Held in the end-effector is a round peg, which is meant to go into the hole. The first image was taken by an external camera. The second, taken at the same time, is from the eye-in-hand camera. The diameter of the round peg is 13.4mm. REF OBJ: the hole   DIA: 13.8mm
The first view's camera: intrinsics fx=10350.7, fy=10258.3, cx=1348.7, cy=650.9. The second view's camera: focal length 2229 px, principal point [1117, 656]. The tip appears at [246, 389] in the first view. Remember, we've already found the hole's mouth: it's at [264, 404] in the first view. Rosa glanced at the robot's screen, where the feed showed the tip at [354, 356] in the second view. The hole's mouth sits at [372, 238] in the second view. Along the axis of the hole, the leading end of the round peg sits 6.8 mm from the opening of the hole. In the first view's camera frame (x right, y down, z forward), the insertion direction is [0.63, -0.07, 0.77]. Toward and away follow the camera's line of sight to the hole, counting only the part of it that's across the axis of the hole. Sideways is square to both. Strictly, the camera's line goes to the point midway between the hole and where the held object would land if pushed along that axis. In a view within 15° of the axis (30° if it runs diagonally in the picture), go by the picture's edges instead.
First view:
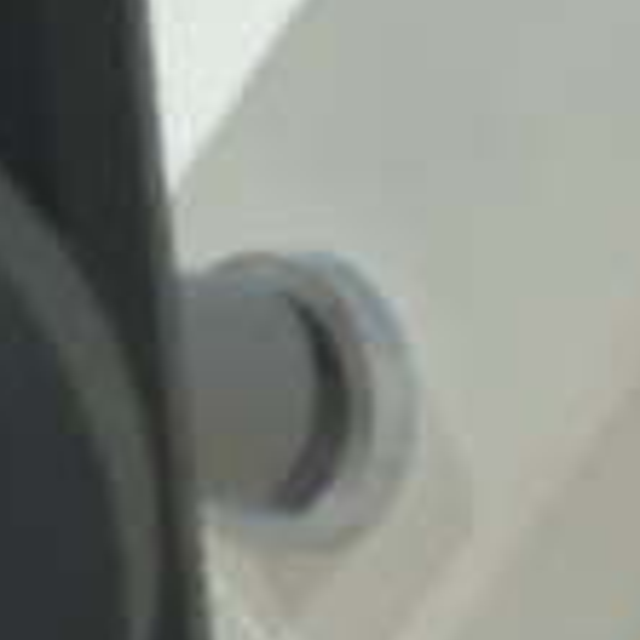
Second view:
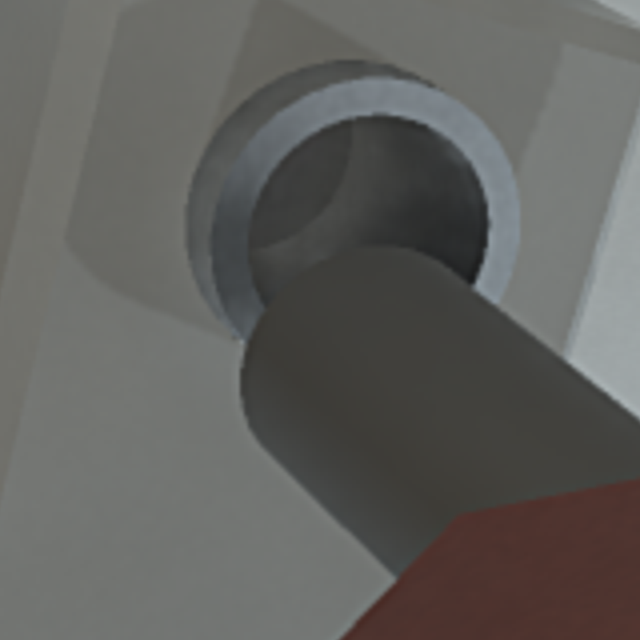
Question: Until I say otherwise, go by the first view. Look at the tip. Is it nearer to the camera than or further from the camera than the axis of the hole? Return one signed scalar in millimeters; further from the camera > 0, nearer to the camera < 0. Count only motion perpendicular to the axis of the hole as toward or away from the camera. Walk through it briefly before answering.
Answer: The first view: tip at [246, 389], hole at [264, 404]
The second view: tip at [354, 356], hole at [372, 238]
Let g be the gap along the axis, d the offset away from the first view's camera, and s the offset downward in the first view
s ≈ -0.9 mm
In the first view it looks 1.0 mm out along the axis: 0.71 g + 0.7 d = 1.0
In the second view it looks 5.5 mm across the axis (down is positive): -0.95 d - 0.3 s = 5.5
Solving: g = 6.8 mm, d = -5.5 mm
Answer: -5.5
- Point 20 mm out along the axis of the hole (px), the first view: [7, 423]
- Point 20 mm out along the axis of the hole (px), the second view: [553, 372]
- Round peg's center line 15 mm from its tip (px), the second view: [499, 483]
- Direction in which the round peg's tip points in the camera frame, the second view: [-0.66, -0.49, 0.57]
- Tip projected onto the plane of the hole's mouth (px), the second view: [299, 311]
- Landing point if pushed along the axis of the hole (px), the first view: [331, 382]

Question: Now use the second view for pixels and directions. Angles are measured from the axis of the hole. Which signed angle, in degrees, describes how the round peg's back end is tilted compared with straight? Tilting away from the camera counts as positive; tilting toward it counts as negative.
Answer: +4°
